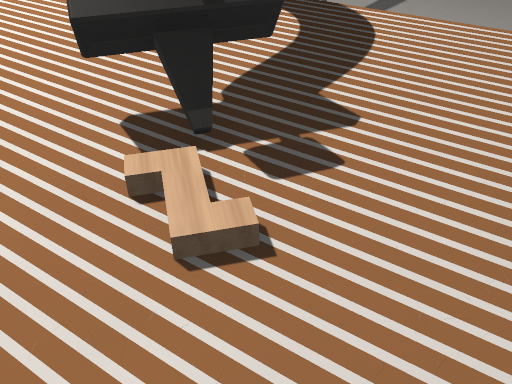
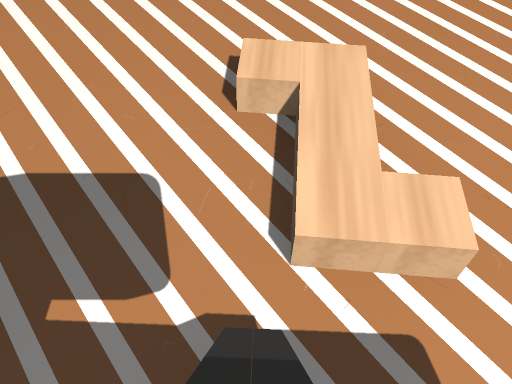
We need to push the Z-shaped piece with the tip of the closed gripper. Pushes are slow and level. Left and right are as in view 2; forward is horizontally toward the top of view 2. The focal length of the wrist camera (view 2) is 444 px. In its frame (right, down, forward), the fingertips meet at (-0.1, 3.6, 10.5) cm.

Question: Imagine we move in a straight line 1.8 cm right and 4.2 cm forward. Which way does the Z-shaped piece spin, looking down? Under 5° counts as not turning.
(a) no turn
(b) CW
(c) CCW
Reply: a
